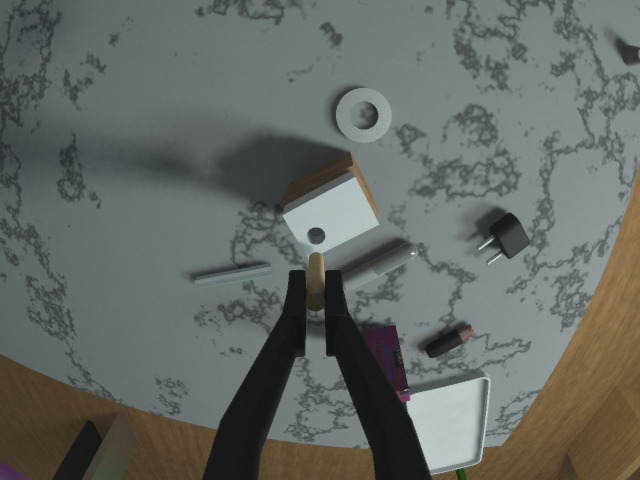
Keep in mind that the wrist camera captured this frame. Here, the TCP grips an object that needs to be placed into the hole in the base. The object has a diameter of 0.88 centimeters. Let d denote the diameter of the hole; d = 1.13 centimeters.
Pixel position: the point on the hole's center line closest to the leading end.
x=316, y=241

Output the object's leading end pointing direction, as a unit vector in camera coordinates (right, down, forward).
[0.00, -0.26, 0.97]

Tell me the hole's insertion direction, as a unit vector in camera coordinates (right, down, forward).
[-0.01, -0.37, 0.93]

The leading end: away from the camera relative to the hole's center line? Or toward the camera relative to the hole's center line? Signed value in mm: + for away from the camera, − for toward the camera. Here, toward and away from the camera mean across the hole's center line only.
11.5

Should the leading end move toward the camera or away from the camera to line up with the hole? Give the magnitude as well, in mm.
11.5 mm toward

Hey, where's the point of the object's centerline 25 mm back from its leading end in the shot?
x=315, y=273

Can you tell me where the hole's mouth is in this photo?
x=316, y=236

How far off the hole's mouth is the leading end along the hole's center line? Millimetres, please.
8.3 mm

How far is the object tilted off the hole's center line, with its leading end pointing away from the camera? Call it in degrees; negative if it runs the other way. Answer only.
7

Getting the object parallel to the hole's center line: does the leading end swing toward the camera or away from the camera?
Toward

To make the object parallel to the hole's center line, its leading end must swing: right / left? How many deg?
1° left

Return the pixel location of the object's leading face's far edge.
x=316, y=266
